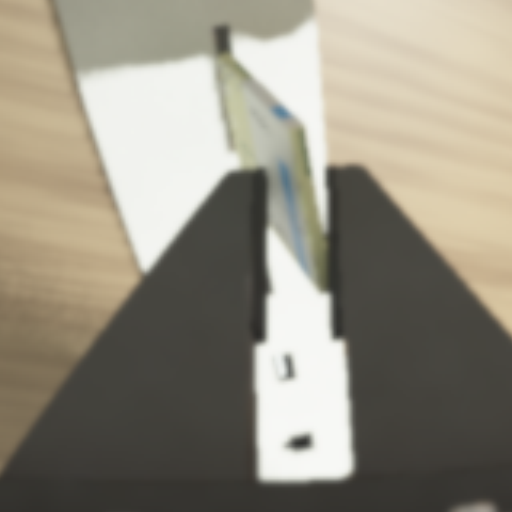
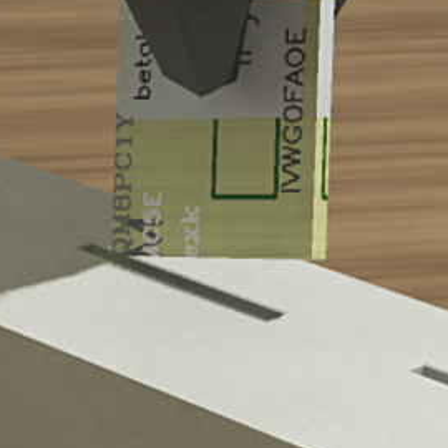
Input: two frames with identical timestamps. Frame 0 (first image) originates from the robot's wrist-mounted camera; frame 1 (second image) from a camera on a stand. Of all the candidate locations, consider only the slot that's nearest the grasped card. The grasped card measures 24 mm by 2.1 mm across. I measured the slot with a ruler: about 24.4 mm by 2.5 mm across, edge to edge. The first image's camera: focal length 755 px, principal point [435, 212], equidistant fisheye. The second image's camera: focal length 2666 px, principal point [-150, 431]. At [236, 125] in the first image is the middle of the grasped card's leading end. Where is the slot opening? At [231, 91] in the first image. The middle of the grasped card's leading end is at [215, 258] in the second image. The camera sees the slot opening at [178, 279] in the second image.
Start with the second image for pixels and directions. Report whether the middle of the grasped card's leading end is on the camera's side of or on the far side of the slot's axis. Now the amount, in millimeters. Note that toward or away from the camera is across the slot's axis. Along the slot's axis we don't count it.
2.5 mm to the camera's side
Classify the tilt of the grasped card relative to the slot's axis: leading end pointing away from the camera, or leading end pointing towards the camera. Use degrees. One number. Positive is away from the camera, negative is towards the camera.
-20
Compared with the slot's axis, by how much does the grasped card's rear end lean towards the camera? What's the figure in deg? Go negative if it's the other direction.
-20
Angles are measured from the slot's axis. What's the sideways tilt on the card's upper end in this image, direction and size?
Left, 4°
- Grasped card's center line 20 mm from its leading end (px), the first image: [279, 176]
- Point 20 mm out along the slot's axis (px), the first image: [245, 178]
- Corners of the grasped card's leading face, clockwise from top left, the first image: [216, 55], [229, 51], [256, 189], [244, 193]
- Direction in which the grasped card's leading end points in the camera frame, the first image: [-0.50, -0.44, 0.74]
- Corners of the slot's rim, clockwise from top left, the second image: [77, 247], [93, 242], [286, 312], [270, 318]
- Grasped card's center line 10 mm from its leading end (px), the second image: [218, 153]
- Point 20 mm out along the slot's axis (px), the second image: [198, 80]
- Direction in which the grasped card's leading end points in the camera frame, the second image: [-0.02, 1.00, 0.07]
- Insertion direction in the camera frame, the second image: [-0.04, 0.91, 0.41]
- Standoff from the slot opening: 3.4 mm
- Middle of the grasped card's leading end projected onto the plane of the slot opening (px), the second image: [212, 291]
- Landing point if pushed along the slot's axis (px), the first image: [234, 112]
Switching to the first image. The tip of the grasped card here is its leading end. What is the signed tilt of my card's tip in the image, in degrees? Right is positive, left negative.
-13°
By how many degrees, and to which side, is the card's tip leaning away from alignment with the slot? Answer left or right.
13 degrees, left
